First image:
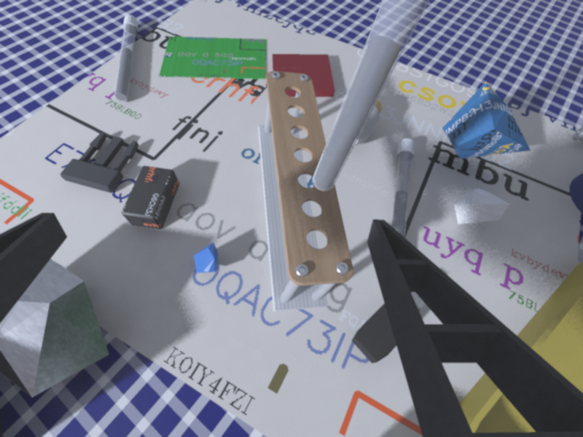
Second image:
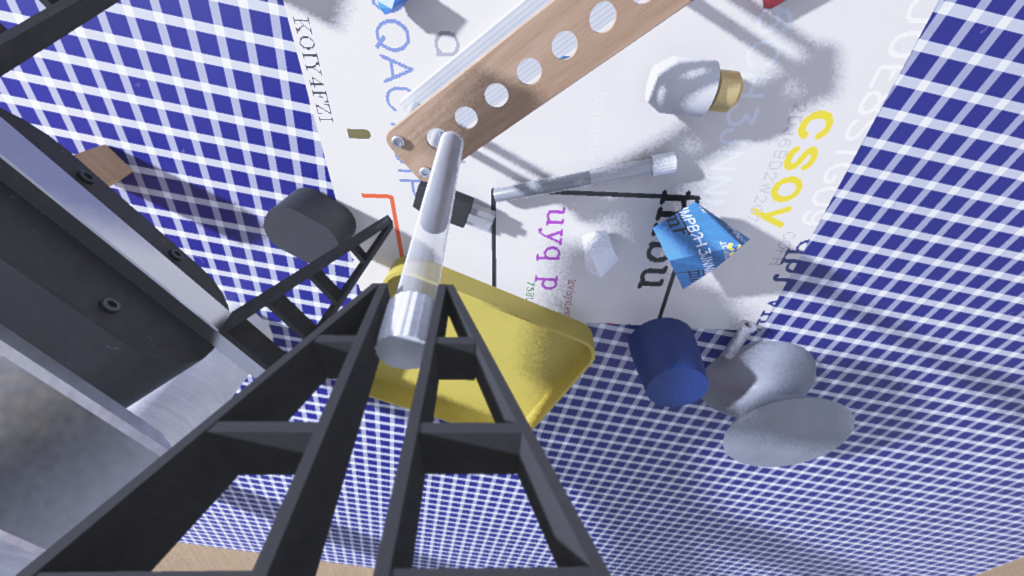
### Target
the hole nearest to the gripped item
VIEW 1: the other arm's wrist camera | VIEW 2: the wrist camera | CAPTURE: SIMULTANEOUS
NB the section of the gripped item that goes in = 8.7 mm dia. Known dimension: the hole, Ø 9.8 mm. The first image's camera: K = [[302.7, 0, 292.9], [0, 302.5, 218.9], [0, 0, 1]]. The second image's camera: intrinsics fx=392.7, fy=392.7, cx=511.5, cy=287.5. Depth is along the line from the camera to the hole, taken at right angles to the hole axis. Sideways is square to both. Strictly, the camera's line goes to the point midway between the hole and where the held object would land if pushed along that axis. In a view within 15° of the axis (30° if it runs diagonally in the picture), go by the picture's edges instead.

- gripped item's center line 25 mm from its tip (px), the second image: x=445, y=172
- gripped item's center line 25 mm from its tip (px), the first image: x=343, y=136
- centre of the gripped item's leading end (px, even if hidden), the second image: x=452, y=141
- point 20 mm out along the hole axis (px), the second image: x=462, y=137
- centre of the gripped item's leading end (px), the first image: x=322, y=182
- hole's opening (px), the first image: x=312, y=207
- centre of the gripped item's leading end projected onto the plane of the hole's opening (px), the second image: x=457, y=118

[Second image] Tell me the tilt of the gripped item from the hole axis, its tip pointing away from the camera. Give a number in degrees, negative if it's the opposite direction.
0.0

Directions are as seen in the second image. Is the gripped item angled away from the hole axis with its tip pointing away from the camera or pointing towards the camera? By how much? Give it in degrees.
0.0°
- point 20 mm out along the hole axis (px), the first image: x=324, y=182

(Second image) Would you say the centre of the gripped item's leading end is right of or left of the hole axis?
left
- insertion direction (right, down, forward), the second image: [-0.02, -0.68, 0.73]
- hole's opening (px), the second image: x=465, y=118
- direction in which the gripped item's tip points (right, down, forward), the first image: [-0.18, 0.48, 0.86]

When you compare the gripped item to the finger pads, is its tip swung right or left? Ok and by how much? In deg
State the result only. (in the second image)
0.0°
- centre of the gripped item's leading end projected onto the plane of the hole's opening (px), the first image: x=309, y=213

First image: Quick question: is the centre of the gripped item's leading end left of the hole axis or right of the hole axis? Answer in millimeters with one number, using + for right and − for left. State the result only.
0
